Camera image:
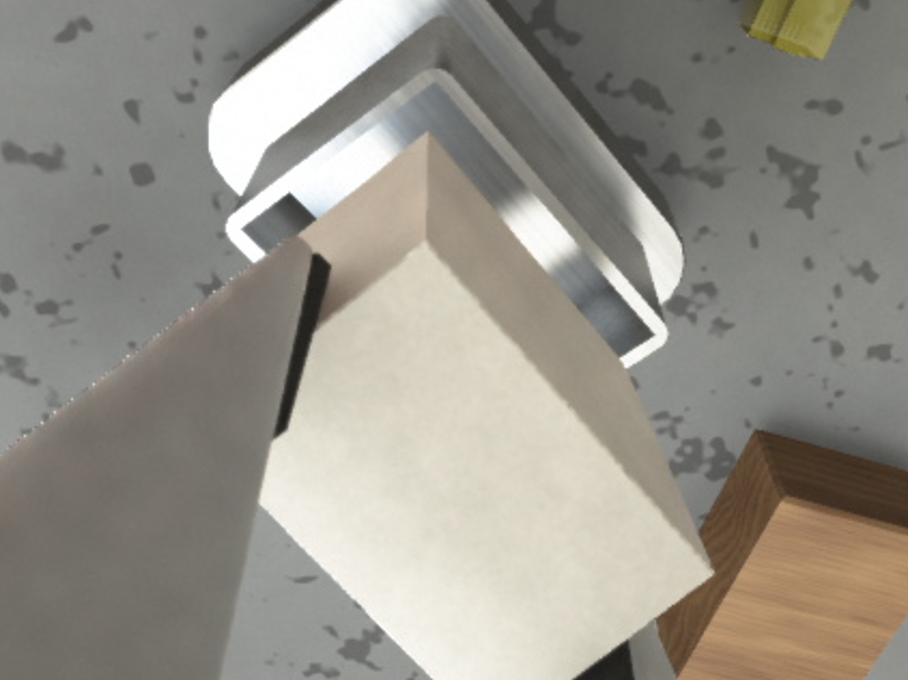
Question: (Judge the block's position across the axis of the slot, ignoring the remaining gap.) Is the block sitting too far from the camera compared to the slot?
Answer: No
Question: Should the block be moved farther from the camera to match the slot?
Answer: Yes
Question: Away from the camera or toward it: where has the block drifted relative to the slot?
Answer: Toward it
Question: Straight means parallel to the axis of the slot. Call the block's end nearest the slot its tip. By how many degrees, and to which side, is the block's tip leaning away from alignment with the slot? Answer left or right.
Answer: 2 degrees, left
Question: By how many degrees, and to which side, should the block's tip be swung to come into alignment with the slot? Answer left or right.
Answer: 2 degrees, right
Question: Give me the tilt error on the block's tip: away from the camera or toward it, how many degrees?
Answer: Away from the camera, 12°
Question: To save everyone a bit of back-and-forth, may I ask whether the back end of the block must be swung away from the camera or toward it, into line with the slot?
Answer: Away
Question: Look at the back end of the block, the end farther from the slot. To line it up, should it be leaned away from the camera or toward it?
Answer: Away
